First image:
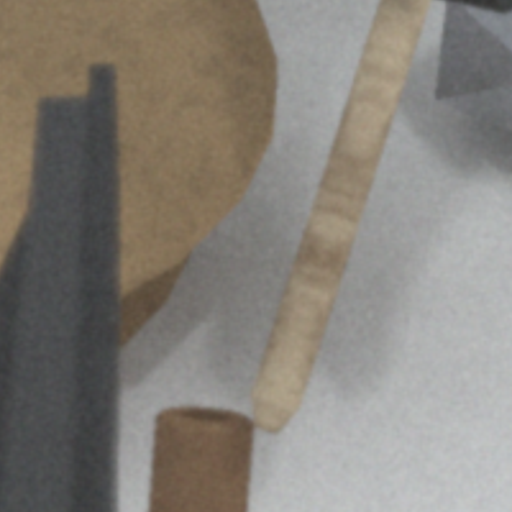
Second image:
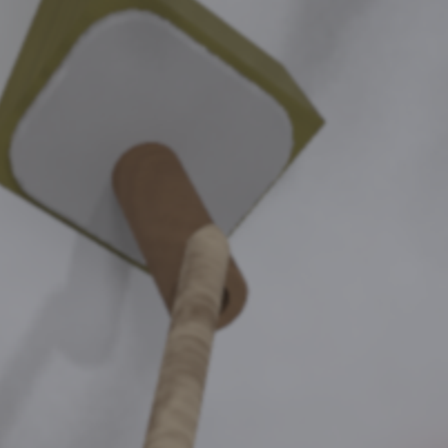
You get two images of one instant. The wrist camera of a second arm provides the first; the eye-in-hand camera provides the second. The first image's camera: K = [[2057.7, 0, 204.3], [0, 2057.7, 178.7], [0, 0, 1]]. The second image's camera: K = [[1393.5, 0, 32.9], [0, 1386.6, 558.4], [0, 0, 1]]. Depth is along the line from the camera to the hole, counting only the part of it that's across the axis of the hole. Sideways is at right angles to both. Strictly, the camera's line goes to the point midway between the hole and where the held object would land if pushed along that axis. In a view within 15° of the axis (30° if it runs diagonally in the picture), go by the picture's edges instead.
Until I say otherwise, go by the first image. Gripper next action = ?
Tilt the gripped workpiece's rear end 13 degrees left and 18 degrees toward the camera, pivoting on its tip. Shift the gripped workpiece 4.9 mm left and 6.1 mm away from the camera. Then slide it straight in.

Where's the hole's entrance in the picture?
[205, 415]

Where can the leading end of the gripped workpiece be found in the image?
[265, 430]

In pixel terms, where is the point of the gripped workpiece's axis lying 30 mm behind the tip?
[379, 79]

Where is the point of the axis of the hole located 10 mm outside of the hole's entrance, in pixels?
[215, 293]

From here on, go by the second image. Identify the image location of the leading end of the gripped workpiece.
[211, 233]

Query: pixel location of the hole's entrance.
[209, 301]

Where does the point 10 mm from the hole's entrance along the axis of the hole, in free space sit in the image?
[237, 357]

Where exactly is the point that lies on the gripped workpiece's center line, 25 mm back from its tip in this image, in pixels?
[175, 409]

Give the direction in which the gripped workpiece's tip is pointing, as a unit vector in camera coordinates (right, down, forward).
[0.20, -0.74, 0.65]

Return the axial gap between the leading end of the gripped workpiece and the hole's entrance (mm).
0.5 mm

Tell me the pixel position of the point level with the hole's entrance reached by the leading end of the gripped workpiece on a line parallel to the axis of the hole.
[210, 230]

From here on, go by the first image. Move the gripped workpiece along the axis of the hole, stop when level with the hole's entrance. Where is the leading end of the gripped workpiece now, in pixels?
[265, 436]
